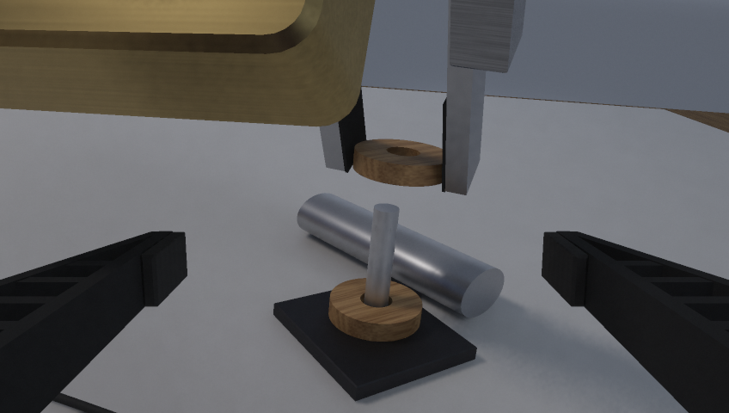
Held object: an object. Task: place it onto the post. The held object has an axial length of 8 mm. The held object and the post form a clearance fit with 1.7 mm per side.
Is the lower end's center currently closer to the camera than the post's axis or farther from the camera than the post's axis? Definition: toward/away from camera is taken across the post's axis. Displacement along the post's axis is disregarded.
farther

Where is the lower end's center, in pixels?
[401, 171]

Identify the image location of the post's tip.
[386, 207]

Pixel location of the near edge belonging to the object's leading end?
[399, 185]

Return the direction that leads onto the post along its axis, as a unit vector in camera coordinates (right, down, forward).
[-0.09, 0.93, 0.34]

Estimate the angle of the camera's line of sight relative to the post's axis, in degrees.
70°

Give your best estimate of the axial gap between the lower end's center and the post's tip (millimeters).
13.0 mm

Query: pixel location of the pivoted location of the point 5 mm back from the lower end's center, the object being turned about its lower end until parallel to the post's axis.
[402, 159]

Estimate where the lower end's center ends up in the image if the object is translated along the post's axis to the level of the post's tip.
[397, 201]
